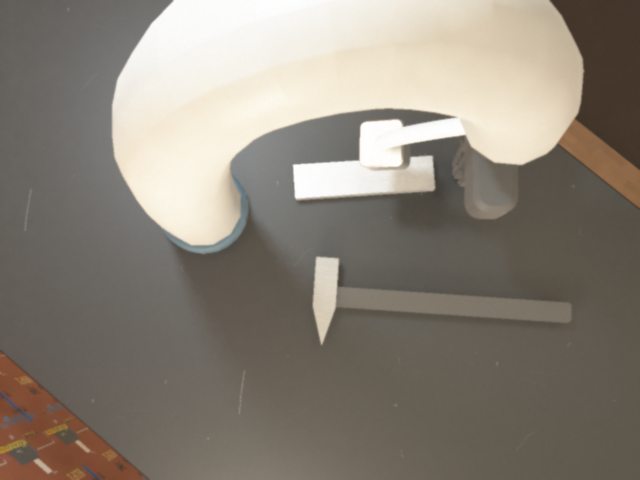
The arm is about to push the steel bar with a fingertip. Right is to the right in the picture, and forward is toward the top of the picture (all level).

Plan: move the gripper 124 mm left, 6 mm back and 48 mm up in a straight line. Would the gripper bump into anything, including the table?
Yes.
